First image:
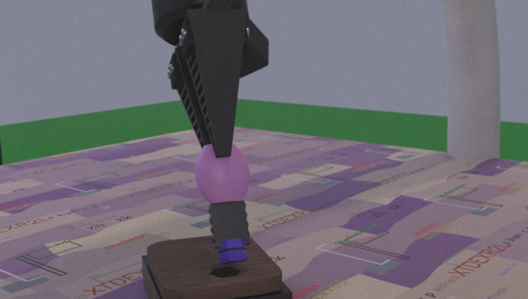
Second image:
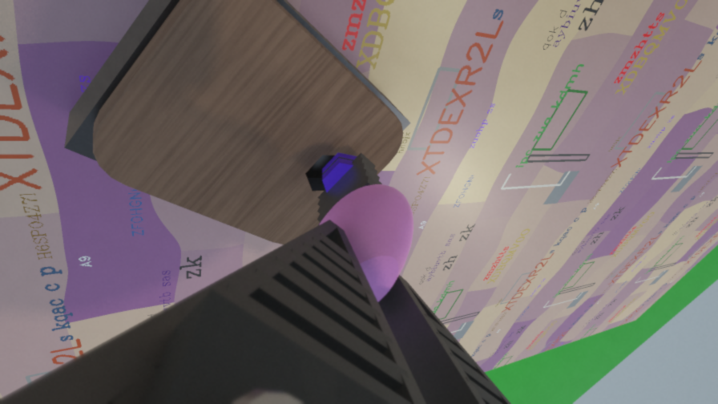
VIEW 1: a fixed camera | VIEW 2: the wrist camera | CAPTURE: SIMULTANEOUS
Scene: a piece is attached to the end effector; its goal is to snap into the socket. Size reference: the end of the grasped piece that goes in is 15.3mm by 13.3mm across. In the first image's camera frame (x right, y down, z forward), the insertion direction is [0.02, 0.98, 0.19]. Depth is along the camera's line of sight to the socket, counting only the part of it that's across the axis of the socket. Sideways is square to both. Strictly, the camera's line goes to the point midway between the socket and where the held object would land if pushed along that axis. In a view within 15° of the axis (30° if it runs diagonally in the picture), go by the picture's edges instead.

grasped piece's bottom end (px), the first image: [234, 262]
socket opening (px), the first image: [225, 272]
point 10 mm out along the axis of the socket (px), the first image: [224, 254]
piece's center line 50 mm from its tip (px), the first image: [222, 171]
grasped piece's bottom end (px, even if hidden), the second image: [344, 172]
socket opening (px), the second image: [328, 173]
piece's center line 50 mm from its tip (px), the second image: [356, 247]
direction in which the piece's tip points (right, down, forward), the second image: [-0.08, -0.40, 0.91]
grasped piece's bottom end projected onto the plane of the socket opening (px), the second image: [339, 163]
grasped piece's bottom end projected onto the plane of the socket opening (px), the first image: [234, 271]

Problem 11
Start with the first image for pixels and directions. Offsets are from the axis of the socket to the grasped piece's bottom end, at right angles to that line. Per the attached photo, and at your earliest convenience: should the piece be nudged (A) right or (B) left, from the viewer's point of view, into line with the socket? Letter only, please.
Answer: B

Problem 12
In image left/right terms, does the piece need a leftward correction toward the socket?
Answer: Yes

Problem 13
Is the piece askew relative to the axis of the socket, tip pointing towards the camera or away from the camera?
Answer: towards

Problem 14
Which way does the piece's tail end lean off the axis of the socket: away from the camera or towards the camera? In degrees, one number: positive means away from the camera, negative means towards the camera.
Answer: +26.3

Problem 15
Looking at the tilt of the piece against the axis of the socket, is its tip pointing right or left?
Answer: right

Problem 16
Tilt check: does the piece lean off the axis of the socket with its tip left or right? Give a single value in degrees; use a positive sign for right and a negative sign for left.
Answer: +5.7
